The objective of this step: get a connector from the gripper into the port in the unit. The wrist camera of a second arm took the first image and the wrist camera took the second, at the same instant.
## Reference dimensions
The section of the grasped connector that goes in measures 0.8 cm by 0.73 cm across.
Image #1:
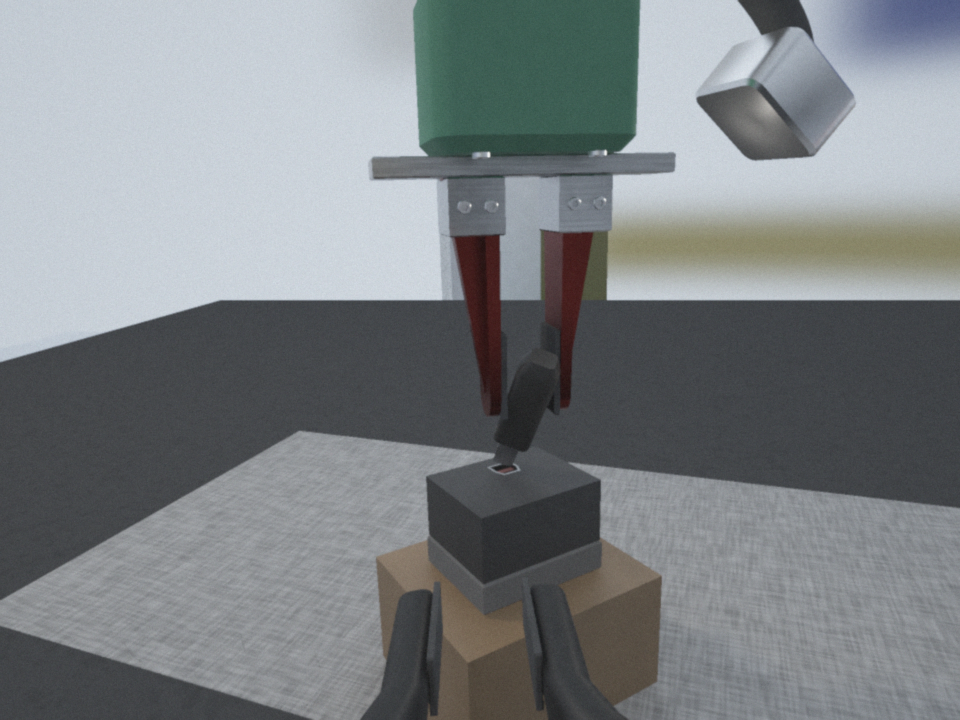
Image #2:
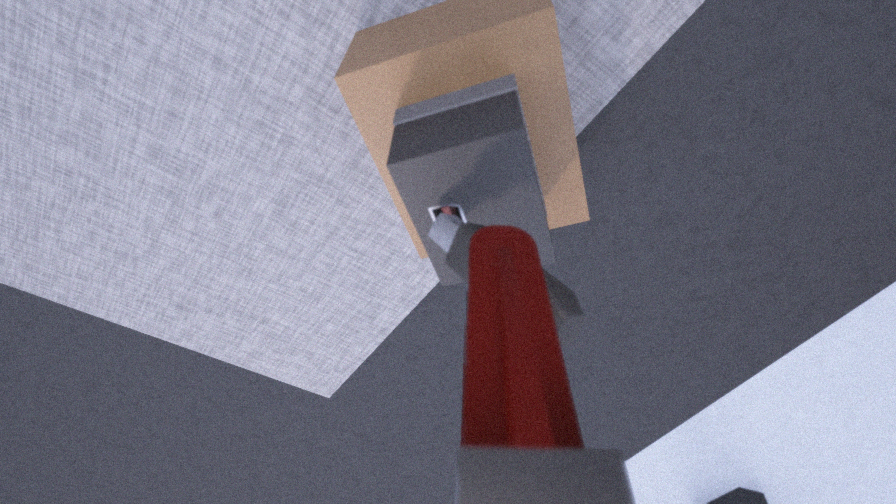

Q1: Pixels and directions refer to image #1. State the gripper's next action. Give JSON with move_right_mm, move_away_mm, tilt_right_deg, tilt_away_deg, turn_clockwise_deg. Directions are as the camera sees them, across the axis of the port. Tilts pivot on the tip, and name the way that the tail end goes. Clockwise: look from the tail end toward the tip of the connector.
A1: {"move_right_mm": 0.1, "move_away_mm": -1.4, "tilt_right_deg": -14, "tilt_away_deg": 31, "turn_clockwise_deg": 44}

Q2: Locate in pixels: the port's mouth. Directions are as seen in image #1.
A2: (505, 468)

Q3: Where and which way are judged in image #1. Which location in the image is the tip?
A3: (504, 456)

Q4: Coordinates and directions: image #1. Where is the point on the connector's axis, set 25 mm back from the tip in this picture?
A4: (522, 412)

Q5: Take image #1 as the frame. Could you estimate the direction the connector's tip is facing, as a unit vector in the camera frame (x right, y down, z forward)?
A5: [-0.20, 0.70, 0.69]

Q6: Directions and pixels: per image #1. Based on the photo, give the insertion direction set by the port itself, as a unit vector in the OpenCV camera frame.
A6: [0.03, 0.97, 0.24]

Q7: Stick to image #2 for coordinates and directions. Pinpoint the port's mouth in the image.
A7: (448, 217)

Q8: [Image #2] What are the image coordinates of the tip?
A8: (443, 225)

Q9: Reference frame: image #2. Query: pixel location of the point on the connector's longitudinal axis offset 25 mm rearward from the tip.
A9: (495, 269)

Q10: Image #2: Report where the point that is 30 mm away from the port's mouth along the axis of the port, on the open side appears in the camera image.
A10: (446, 292)

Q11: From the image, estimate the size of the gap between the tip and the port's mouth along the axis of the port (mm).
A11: 4

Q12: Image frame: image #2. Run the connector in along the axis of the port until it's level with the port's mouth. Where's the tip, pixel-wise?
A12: (443, 216)

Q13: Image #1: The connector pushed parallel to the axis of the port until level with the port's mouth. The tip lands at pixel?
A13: (504, 466)

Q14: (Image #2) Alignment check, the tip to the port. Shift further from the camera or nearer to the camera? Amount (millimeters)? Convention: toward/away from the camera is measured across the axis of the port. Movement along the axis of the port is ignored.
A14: 0 mm
